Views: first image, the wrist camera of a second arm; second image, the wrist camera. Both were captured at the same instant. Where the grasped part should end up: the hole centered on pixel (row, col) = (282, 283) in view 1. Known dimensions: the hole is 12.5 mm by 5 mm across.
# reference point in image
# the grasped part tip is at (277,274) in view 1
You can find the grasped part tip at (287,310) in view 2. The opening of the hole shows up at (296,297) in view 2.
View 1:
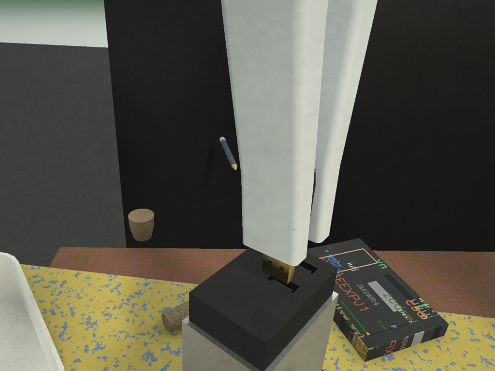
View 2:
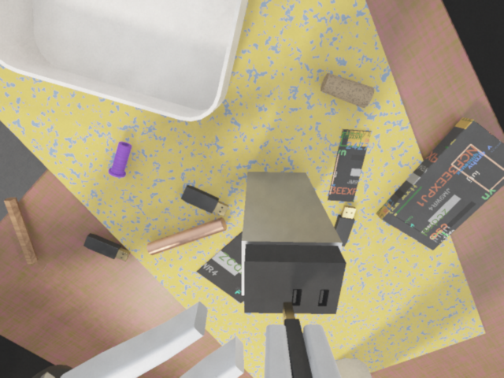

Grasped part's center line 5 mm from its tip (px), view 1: (278,264)
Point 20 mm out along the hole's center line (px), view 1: (288,242)
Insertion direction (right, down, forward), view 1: [-0.06, 0.88, 0.48]
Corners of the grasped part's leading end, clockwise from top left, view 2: (283,301), (291,301), (290,318), (282,318)
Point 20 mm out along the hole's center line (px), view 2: (302,329)
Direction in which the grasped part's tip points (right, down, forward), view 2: [-0.04, -0.39, 0.92]
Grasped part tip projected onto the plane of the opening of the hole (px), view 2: (285,297)
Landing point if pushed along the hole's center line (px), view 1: (275,291)

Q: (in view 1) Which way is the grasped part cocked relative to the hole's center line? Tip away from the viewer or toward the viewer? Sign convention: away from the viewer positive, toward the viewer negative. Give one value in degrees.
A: -2.4

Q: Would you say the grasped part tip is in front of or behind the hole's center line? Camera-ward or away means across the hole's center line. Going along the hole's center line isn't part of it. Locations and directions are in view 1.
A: In front

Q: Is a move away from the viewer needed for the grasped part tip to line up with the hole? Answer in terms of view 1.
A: Yes
